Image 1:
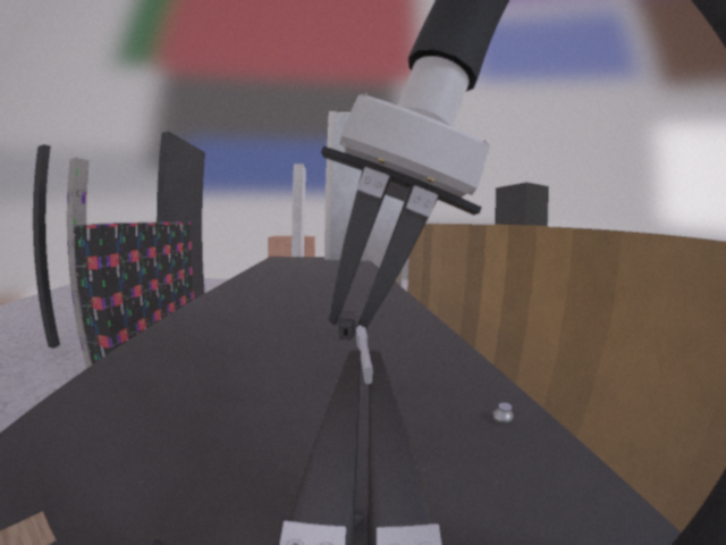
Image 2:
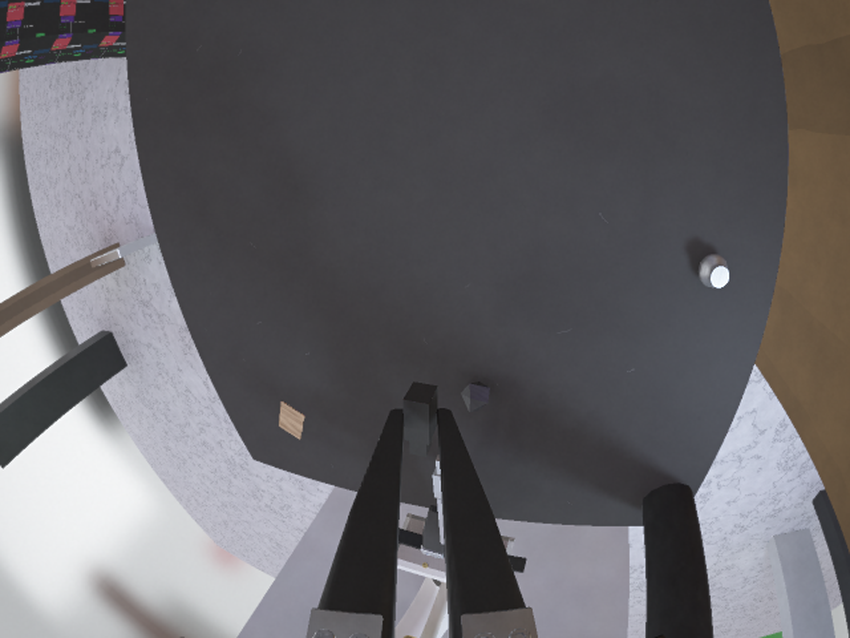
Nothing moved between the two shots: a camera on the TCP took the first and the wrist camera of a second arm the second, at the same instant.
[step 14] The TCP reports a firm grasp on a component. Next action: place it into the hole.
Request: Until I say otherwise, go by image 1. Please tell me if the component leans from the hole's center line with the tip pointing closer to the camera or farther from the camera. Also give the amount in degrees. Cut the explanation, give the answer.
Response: Farther, 1°
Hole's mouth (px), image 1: [345, 332]

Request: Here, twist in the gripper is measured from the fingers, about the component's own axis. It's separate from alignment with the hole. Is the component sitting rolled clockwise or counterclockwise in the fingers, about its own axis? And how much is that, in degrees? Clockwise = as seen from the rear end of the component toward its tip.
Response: Hard to tell from this view: probably between 29° clockwise and 11° counterclockwise. I'd look again from closer, or from another side.
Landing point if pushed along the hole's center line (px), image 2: [439, 456]
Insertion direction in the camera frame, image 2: [0.00, -0.91, -0.42]
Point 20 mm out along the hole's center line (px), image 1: [343, 342]
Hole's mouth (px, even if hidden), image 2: [421, 448]
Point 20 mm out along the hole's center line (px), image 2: [421, 475]
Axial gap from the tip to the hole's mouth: 1 mm

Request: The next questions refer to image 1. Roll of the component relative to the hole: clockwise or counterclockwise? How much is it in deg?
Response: Unclear from this view: probably between 31° clockwise and 8° counterclockwise. I'd look again from closer, or from another side.

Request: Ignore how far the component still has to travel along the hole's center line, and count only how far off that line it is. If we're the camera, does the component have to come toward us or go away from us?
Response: away from us
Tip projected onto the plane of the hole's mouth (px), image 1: [359, 328]
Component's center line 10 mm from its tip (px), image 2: [440, 472]
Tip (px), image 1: [359, 329]
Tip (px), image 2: [439, 457]
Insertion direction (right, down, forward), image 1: [0.01, -0.09, 1.00]

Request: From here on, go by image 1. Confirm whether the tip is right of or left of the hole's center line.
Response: Right

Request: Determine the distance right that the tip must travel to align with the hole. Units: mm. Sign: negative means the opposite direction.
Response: -9

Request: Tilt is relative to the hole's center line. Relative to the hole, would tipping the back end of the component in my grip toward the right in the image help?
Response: No
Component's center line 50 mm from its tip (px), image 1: [365, 357]

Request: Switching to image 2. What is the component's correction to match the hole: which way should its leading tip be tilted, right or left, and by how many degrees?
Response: Right, 4 degrees
